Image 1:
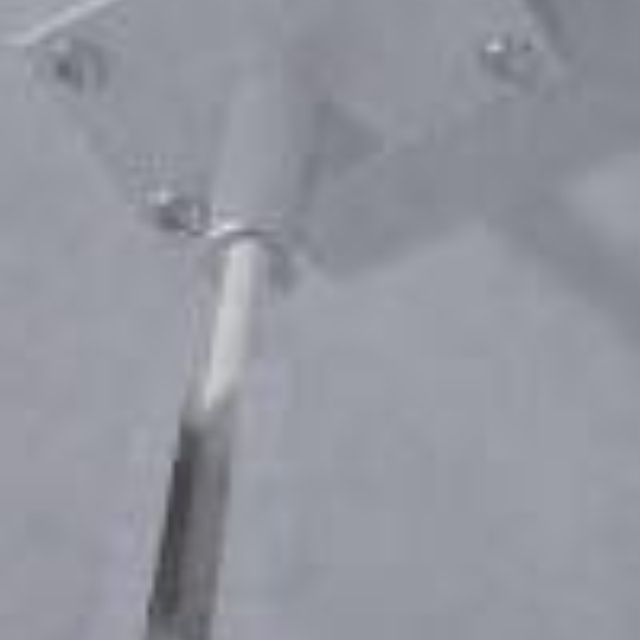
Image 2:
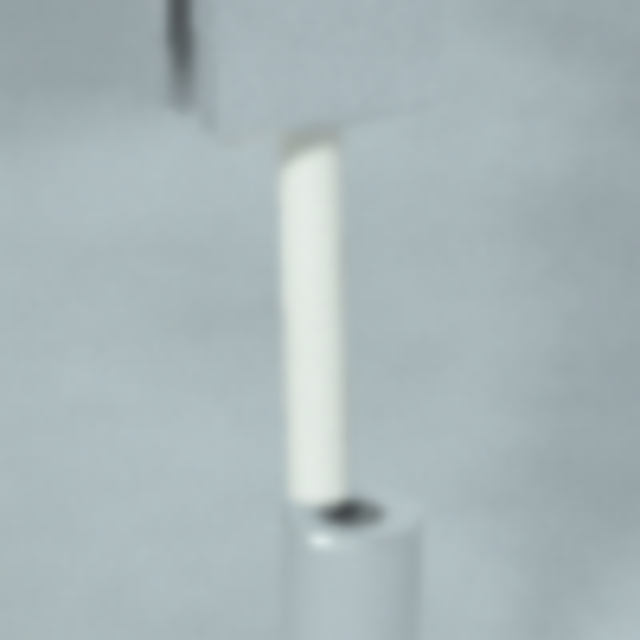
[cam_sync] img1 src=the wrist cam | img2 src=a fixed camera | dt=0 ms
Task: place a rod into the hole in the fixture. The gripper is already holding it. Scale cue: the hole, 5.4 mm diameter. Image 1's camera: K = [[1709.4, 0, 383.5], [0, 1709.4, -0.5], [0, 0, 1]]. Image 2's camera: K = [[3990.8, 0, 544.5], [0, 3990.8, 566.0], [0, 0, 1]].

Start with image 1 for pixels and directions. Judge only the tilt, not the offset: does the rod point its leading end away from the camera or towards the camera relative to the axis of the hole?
away
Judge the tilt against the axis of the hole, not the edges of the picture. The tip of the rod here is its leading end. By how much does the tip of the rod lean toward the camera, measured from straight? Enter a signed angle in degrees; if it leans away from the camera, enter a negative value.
-2°
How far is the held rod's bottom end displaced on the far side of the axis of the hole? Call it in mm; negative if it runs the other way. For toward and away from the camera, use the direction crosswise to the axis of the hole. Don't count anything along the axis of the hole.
-2.6
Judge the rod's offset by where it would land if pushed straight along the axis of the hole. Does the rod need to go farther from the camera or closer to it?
Farther from the camera, by 2.6 mm.
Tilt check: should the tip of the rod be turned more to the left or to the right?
right
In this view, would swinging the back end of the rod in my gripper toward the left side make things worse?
No
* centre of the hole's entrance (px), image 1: (249, 267)
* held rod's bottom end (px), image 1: (249, 257)
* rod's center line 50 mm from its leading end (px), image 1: (202, 609)
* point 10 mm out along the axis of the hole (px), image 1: (239, 324)
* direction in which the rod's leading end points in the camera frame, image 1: [0.00, -0.40, 0.92]
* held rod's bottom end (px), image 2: (319, 491)
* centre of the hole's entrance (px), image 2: (351, 513)
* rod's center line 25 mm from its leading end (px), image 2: (310, 172)
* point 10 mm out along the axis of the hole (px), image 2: (354, 390)
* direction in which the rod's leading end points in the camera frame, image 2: [0.00, 0.91, 0.41]
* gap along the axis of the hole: 2.1 mm
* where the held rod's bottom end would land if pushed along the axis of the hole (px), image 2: (319, 517)
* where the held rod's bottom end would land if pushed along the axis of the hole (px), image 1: (251, 246)
